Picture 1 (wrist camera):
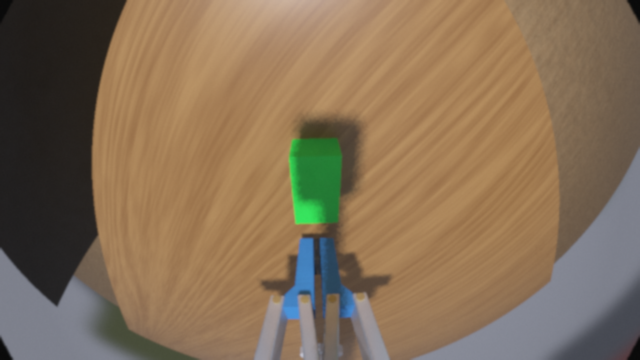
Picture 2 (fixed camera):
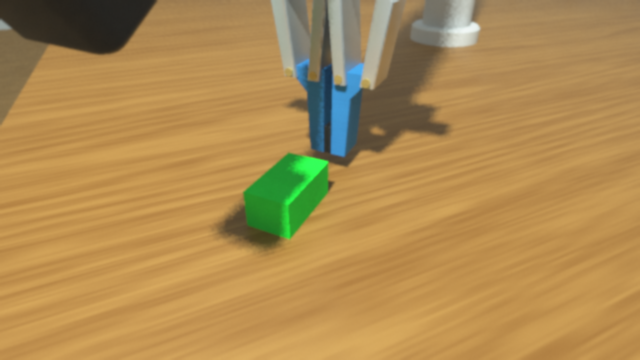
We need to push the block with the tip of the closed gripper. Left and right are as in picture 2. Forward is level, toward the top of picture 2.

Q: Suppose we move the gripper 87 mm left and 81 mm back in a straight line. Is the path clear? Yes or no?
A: No
